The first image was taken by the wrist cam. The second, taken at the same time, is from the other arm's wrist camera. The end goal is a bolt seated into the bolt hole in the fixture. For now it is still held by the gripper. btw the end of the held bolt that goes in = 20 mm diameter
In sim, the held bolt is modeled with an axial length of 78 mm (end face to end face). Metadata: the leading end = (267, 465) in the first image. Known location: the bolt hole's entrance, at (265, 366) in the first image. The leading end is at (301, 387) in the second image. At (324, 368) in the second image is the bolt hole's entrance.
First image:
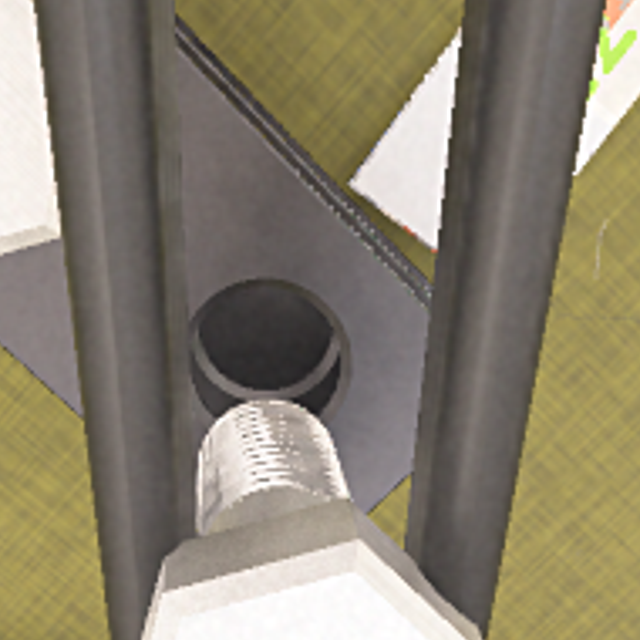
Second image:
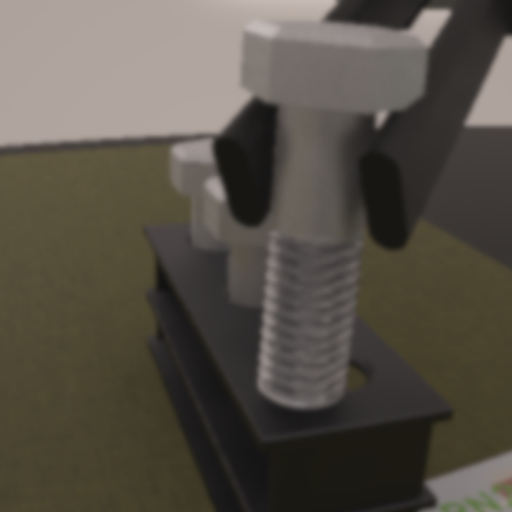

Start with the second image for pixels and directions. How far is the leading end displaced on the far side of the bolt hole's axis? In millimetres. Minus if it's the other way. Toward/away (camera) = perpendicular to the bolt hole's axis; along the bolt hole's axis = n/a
-12.7

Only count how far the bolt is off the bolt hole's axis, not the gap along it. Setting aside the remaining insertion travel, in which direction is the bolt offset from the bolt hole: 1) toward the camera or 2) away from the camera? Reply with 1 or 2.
1
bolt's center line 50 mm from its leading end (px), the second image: (323, 168)
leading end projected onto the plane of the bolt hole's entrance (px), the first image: (267, 461)

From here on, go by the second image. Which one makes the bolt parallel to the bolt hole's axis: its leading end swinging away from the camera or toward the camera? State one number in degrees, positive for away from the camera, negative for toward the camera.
-1
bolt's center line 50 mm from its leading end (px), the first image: (288, 605)
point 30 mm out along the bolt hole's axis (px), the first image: (265, 428)
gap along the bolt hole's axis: 1.4 mm

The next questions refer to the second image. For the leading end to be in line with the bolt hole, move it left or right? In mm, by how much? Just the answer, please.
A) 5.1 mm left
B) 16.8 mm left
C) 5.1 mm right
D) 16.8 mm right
C

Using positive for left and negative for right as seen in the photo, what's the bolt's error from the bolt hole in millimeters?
+5.1 mm
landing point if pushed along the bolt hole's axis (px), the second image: (300, 393)

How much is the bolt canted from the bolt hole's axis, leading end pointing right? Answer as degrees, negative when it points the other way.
-2

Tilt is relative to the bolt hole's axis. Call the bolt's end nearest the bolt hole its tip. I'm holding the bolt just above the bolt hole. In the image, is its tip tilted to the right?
No
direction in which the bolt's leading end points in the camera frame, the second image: [-0.06, 0.93, 0.36]
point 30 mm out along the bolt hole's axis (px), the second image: (332, 249)

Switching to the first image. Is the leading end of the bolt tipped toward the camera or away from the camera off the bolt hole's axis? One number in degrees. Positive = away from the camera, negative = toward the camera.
0
